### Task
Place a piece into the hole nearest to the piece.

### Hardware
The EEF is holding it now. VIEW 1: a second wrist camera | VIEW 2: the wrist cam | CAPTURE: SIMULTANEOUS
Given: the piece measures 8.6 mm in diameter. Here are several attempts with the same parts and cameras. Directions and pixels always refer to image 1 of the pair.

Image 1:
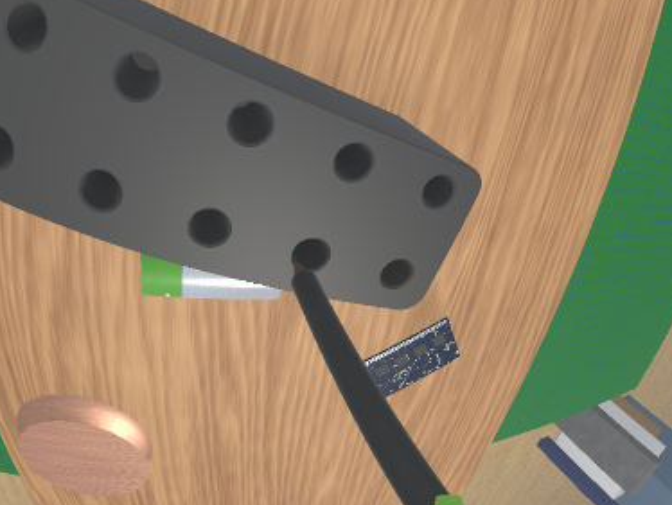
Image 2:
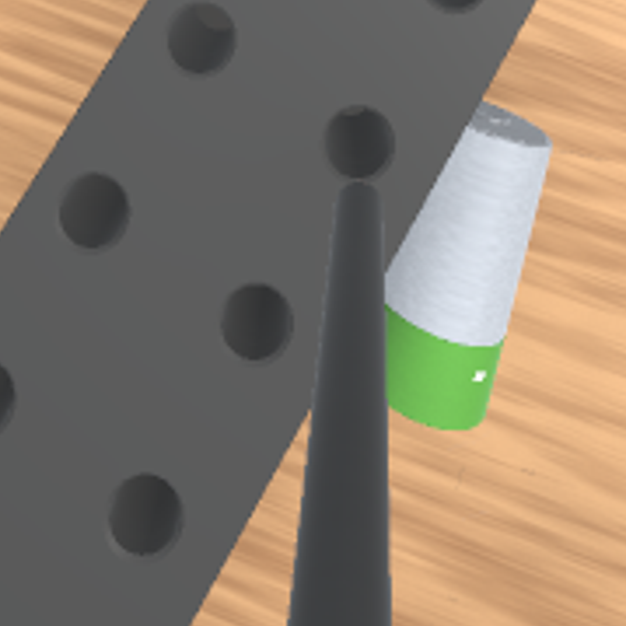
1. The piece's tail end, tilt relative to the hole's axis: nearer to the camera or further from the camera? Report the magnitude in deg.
nearer, 4°
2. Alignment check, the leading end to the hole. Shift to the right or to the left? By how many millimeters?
right, 5.9 mm

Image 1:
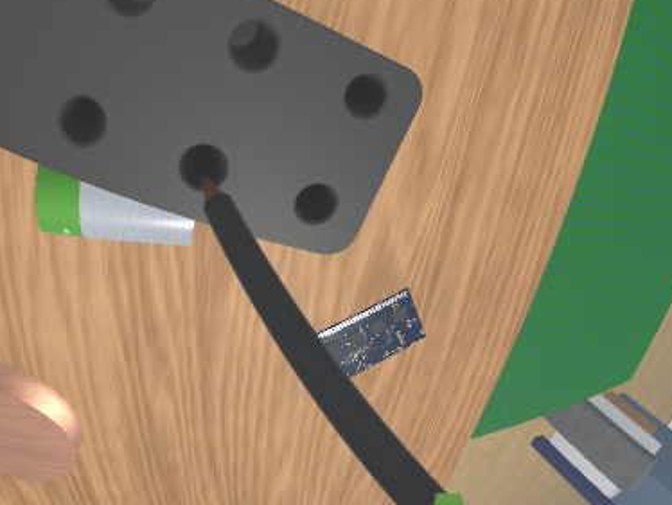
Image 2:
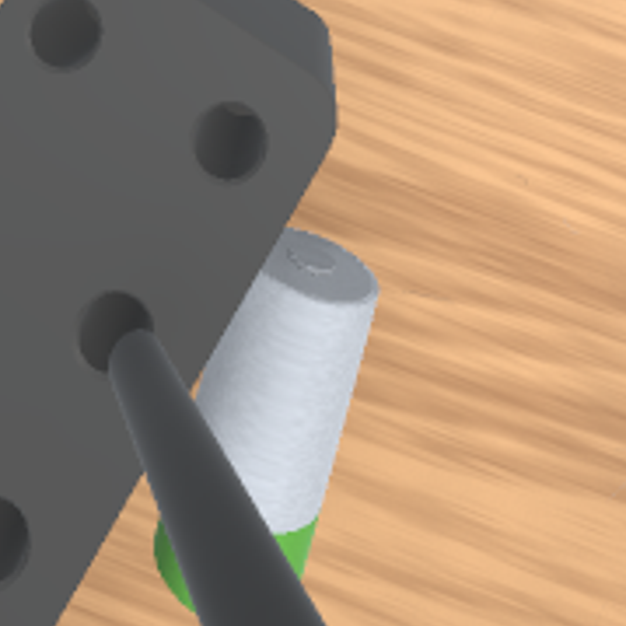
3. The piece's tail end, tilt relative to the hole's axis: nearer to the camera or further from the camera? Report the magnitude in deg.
further, 18°
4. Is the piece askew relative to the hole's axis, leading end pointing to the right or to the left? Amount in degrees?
left, 13°
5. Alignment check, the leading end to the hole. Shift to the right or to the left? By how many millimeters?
right, 0.4 mm
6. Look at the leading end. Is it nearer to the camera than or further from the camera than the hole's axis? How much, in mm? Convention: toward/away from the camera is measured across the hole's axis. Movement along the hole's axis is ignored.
further, 2.3 mm

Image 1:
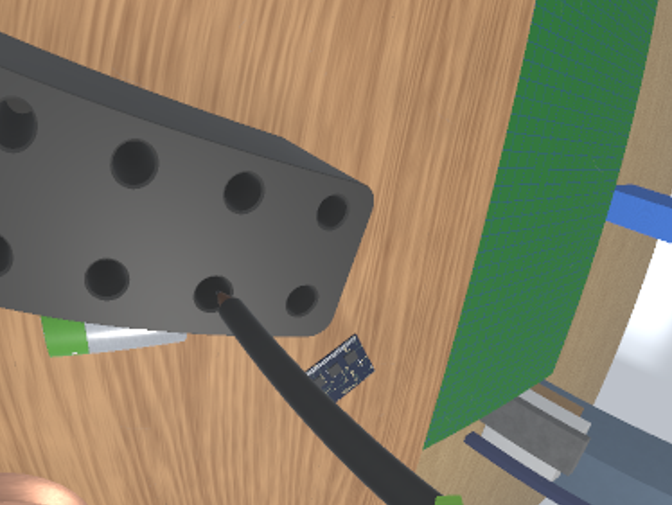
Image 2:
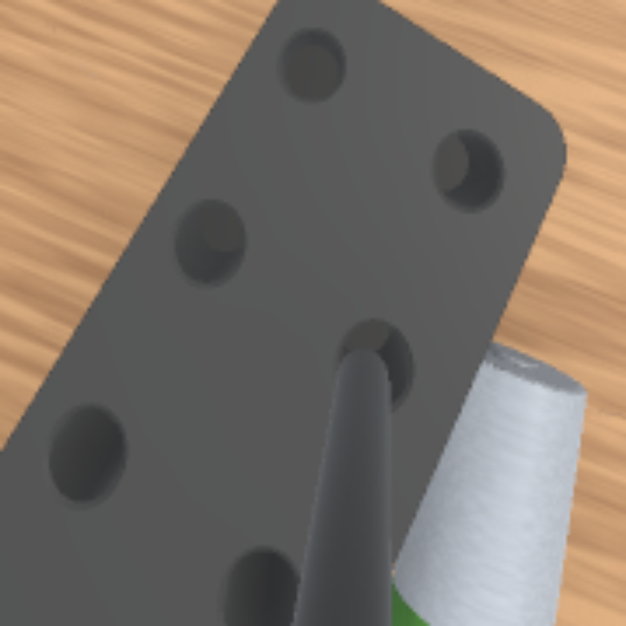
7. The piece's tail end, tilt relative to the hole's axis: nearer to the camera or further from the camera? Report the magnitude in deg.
nearer, 4°
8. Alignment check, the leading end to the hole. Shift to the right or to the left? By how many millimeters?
left, 1.8 mm
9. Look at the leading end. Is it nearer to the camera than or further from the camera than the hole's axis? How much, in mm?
nearer, 1.3 mm

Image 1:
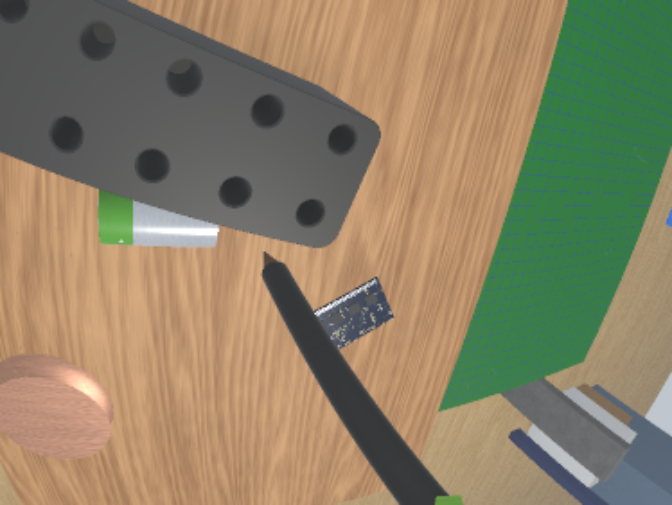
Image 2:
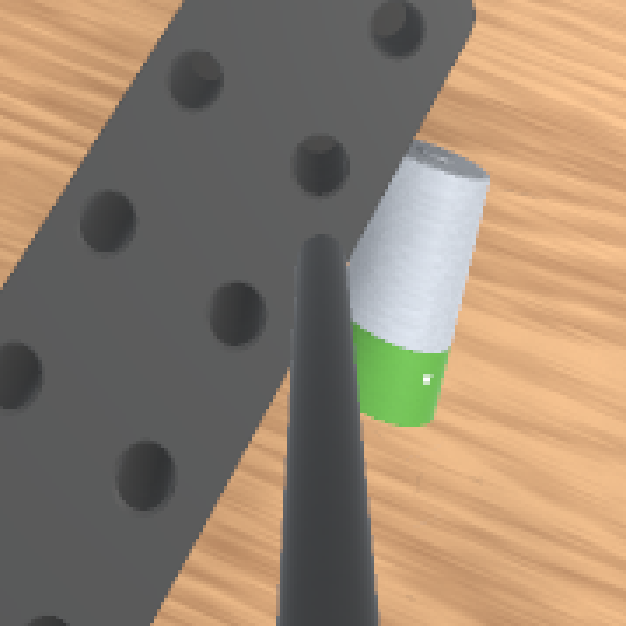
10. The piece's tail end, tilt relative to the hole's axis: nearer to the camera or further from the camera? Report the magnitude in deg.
0°
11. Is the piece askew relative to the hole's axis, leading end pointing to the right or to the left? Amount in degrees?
0°
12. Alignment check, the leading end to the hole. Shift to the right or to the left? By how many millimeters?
0.0 mm
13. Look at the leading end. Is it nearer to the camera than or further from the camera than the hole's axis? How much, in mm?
0.0 mm

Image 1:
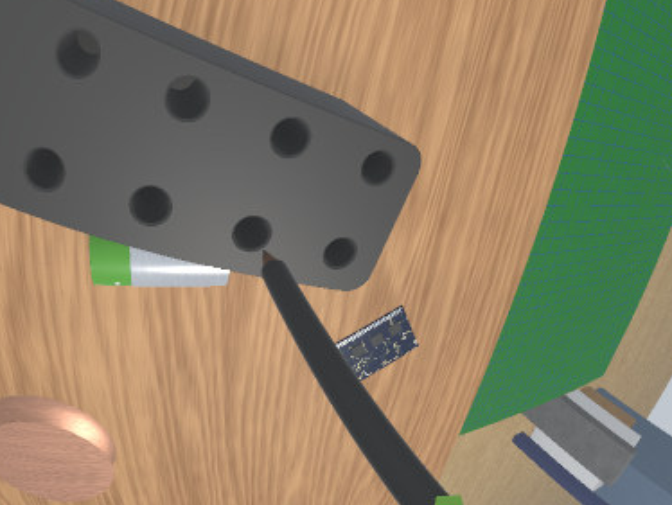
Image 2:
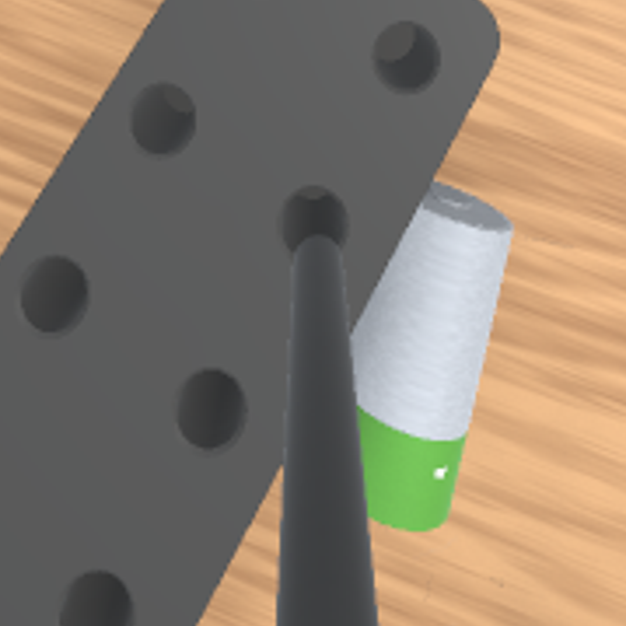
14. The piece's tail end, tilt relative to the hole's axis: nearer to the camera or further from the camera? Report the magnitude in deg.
0°
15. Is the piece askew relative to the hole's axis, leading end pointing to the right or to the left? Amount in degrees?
0°
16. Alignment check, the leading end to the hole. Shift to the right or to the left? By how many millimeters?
left, 1.0 mm
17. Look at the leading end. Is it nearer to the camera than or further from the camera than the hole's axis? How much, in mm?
further, 1.1 mm
